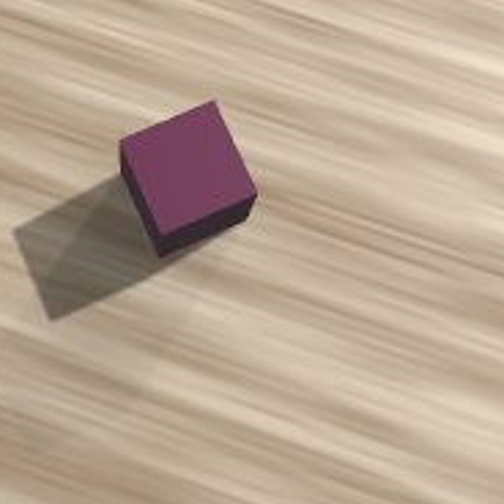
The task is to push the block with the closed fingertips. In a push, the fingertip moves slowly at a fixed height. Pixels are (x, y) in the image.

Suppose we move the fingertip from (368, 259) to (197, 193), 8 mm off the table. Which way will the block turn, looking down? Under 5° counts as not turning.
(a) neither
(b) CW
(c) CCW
a
